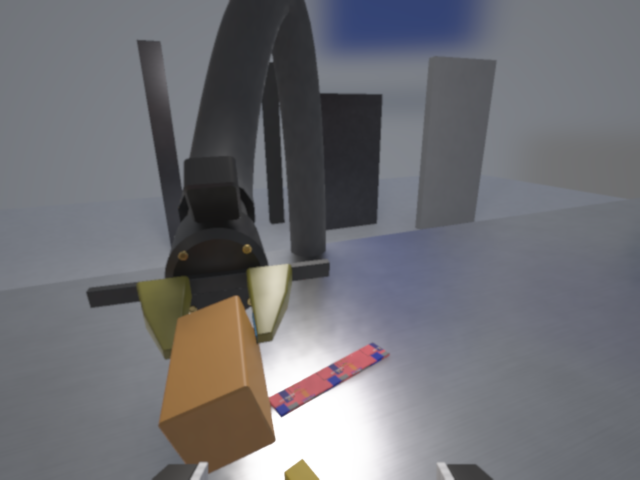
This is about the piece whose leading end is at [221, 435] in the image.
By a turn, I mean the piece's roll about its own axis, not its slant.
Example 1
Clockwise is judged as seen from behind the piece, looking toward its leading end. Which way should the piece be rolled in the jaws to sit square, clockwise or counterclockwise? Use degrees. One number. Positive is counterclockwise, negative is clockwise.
+16

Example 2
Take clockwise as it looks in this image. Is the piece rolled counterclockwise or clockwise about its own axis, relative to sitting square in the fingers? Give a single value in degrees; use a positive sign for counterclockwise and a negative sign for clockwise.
+16
